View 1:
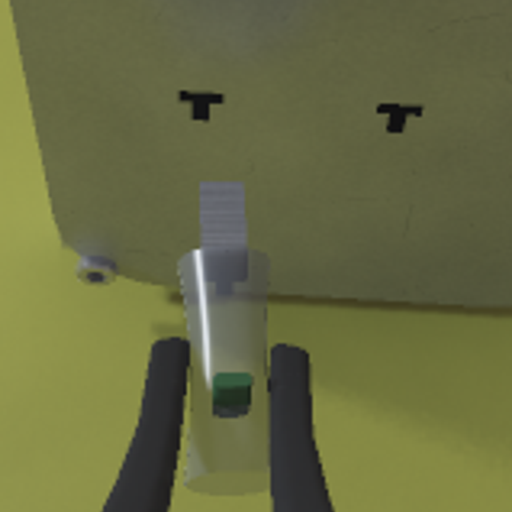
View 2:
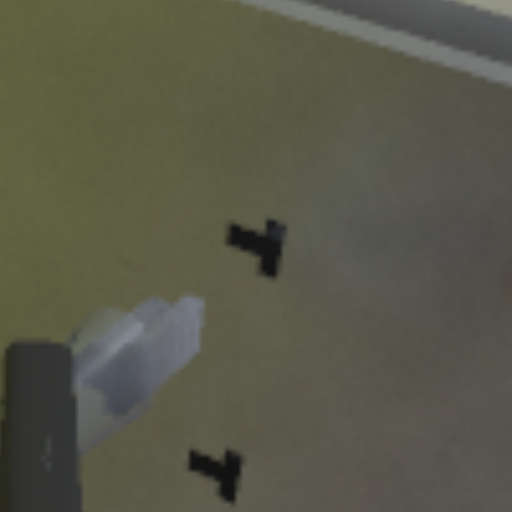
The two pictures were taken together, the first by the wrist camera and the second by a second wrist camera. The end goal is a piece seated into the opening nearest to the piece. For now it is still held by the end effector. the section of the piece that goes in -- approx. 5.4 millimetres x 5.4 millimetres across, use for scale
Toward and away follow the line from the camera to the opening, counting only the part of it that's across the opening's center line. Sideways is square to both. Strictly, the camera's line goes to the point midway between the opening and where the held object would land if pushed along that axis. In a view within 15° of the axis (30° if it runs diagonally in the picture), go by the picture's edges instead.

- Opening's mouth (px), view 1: (201, 106)
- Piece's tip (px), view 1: (220, 193)
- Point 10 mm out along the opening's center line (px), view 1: (195, 173)
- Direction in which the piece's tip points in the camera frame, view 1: [-0.04, -0.92, 0.39]
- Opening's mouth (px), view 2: (254, 242)
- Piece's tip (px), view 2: (176, 315)
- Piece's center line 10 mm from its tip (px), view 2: (115, 365)
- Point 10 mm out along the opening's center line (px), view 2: (201, 278)
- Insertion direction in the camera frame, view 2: [0.52, -0.33, 0.78]
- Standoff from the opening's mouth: 12.1 mm
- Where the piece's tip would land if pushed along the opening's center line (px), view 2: (240, 270)
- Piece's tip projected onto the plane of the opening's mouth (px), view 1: (226, 112)
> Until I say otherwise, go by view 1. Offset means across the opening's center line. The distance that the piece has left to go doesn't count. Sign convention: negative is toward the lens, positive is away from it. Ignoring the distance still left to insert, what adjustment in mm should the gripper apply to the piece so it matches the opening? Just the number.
-0.8
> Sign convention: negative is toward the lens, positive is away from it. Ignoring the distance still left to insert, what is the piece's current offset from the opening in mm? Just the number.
0.8
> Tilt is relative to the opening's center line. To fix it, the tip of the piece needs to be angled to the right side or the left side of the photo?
It needs to be angled to the right side.
